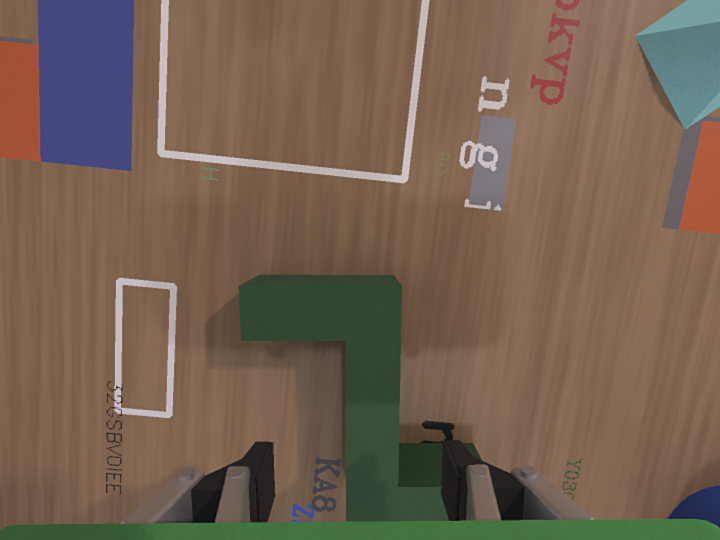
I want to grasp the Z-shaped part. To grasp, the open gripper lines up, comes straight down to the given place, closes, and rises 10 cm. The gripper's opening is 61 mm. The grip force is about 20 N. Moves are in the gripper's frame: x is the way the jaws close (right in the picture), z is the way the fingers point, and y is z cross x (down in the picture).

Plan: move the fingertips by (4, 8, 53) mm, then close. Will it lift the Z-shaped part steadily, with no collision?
Yes

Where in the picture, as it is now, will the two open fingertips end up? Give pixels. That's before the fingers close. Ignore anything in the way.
(305, 411) and (424, 410)

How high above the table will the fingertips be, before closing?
14 mm

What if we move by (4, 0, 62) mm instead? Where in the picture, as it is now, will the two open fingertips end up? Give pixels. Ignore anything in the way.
(307, 389) and (421, 388)

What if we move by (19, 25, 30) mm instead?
(332, 474) and (465, 473)

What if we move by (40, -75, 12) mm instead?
(384, 261) and (547, 260)

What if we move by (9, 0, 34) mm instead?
(311, 417) and (443, 416)

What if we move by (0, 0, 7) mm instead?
(278, 456) and (437, 455)

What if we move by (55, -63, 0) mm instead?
(430, 299) and (608, 298)
